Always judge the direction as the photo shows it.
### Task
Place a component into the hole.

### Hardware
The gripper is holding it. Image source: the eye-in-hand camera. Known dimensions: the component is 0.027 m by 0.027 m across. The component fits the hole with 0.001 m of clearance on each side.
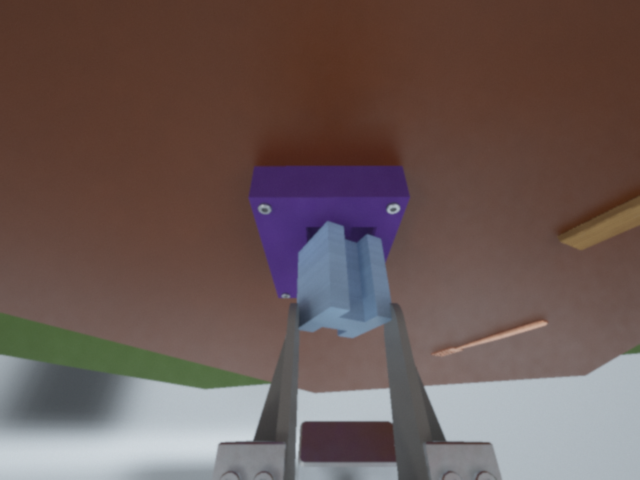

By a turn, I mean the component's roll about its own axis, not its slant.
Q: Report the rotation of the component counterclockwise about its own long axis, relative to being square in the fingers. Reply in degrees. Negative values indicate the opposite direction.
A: -29
